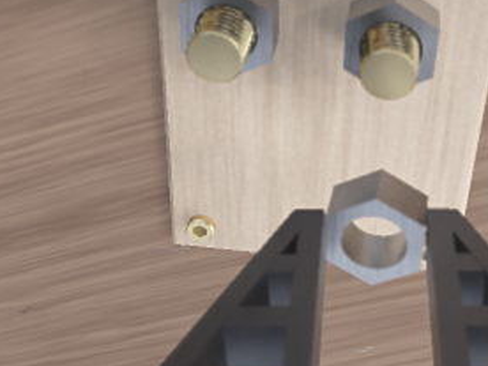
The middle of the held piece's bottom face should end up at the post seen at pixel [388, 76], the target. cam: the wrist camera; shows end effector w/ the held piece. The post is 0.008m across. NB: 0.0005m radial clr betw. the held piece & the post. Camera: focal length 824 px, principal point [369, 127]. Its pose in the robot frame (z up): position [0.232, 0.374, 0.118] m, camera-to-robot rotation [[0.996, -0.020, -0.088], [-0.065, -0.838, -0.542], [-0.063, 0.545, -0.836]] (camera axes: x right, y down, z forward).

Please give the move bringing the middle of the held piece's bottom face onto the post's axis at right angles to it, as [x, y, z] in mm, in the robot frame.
[1.8, 17.6, 0.0]
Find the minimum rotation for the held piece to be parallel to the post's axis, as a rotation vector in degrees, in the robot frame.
[0, 4, 0]
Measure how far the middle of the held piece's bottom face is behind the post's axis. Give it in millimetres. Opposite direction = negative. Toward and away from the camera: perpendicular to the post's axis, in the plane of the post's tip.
17.7
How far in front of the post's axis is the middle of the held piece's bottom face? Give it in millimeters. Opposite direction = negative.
-17.7
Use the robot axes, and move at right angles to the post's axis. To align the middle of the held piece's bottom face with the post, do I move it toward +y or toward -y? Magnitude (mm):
+y, 17.6 mm
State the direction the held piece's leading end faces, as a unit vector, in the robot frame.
[0.07, 0.00, -1.00]
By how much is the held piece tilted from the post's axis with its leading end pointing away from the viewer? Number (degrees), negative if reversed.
-1
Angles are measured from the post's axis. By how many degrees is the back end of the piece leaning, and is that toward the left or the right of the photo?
4°, toward the left.
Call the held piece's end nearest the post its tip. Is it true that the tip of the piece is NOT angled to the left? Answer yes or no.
yes
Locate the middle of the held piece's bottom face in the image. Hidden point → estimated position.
[379, 210]
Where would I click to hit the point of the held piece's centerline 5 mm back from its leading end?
[375, 234]
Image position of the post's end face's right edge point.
[417, 78]
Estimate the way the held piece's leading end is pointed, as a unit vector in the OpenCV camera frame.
[0.13, -0.55, 0.83]
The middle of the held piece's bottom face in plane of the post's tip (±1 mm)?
no
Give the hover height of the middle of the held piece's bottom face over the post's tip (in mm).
5.9 mm
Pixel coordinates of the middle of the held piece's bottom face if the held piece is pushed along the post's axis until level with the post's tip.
[382, 184]
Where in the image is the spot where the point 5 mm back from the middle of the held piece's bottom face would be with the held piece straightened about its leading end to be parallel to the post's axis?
[377, 234]
